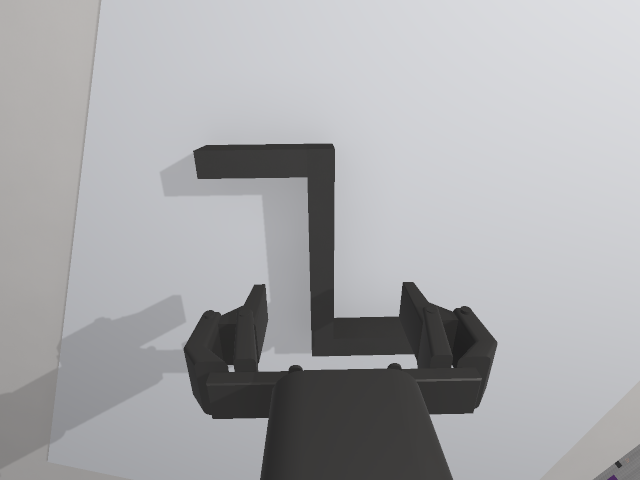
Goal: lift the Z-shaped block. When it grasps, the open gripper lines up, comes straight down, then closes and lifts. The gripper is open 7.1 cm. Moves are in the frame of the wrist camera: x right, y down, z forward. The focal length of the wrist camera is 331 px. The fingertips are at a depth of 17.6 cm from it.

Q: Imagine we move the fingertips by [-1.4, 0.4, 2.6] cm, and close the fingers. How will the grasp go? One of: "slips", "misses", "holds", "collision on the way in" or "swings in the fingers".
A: misses

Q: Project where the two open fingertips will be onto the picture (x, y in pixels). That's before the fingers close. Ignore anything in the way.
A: [250, 301] and [366, 299]
